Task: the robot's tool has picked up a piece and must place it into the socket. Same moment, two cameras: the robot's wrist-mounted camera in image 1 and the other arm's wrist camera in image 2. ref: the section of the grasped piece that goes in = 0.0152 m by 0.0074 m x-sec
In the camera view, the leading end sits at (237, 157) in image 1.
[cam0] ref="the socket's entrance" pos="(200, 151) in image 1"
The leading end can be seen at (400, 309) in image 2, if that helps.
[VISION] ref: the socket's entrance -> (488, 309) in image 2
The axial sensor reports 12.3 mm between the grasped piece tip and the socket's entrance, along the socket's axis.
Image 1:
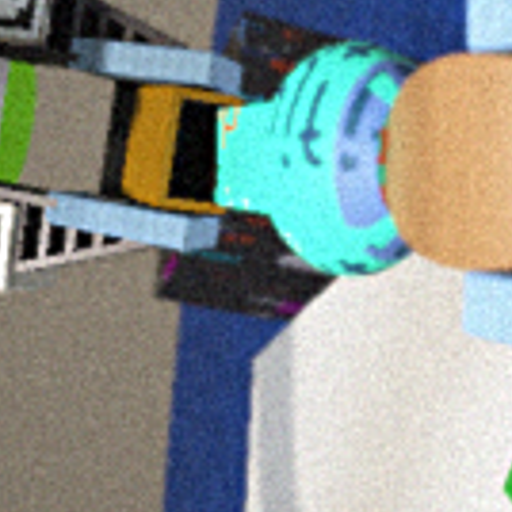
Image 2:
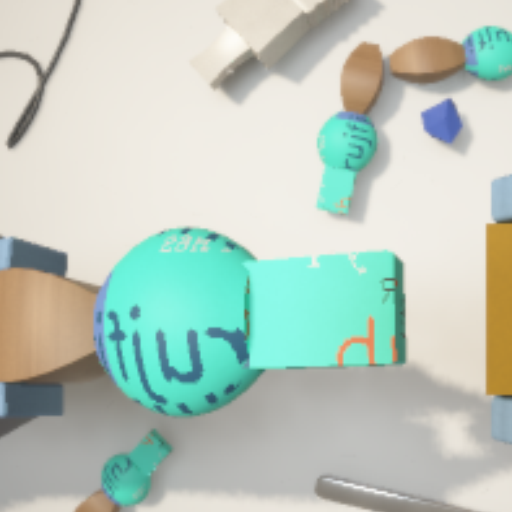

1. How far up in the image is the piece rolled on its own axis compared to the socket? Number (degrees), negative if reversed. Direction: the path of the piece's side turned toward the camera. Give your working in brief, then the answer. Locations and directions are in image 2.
Across its leading end, its midline runs from (398, 257) to (401, 361)
Matched to the socket, that would run from (397, 256) to (403, 361)
So it's rolled about 7° up in the image
So: +7
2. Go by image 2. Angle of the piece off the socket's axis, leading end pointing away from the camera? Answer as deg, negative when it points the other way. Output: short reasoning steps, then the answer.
Leading end at (400, 309)
50 mm back along its center line: (110, 325)
If it were straight, that would be at (108, 309)
The difference has a component of 1.2 px away from the camera
At about 3.62 px/mm, that's 1.2 / 3.62 = 0.3 mm
Its tail end leans asin(0.3 / 50) = 0° that way
So: 0
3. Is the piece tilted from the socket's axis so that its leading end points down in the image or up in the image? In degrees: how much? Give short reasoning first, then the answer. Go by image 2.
Leading end at (400, 309)
50 mm back along its center line: (110, 325)
If it were straight, that would be at (108, 309)
The difference has a component of 16.4 px down in the image
At about 6.02 px/mm, that's 16.4 / 6.02 = 2.7 mm
Its tail end leans asin(2.7 / 50) = 3° that way, so its leading end points up in the image
So: Up, 3°
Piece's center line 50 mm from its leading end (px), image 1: (420, 160)
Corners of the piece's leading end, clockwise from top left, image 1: (218, 111), (258, 113), (256, 201), (216, 202)
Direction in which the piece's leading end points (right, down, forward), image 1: [-0.52, 0.00, 0.85]
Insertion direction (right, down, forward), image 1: [-0.51, -0.05, 0.86]
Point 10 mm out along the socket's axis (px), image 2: (414, 309)
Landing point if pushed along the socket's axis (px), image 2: (489, 309)
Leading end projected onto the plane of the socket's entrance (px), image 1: (209, 152)
